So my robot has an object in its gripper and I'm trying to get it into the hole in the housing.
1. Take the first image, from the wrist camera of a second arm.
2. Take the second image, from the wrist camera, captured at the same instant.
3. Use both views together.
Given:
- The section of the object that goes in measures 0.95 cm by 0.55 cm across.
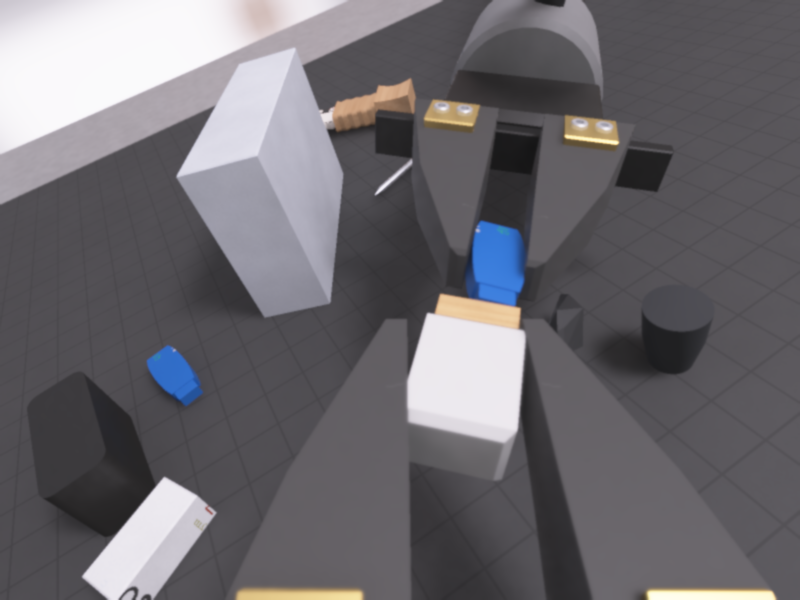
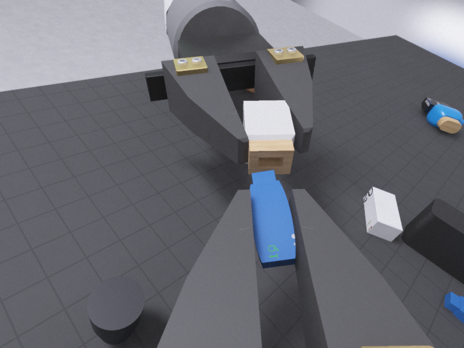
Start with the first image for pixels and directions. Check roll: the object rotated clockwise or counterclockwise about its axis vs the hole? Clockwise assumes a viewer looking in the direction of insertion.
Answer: Counterclockwise
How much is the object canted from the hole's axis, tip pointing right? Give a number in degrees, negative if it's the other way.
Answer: 4
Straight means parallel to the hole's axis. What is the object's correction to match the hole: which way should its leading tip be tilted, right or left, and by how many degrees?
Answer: Left, 4 degrees
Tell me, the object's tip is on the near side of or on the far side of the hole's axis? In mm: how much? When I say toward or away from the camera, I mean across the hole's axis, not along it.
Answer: Far side, 0.6 mm
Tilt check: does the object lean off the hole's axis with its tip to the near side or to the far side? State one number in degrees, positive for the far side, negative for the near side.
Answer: -6
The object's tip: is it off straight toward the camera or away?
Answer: Toward, by 6°.
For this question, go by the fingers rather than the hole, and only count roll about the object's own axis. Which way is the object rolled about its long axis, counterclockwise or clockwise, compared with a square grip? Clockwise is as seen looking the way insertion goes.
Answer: Counterclockwise
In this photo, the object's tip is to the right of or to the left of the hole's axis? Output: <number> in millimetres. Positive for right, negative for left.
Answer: 3.8
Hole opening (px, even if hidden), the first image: (476, 323)
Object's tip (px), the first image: (493, 309)
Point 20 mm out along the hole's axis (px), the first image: (485, 272)
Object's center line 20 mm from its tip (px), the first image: (495, 266)
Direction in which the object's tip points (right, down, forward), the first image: [-0.16, 0.60, -0.79]
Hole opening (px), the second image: (270, 163)
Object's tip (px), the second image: (263, 175)
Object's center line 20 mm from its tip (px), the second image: (270, 216)
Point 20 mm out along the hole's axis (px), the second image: (275, 198)
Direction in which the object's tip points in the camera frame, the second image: [-0.08, -0.80, 0.60]
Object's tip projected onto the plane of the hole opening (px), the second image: (261, 164)
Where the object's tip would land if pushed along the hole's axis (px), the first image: (491, 327)
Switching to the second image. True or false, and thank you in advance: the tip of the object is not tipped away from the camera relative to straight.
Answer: True
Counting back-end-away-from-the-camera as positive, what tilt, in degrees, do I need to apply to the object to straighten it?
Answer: -6 degrees
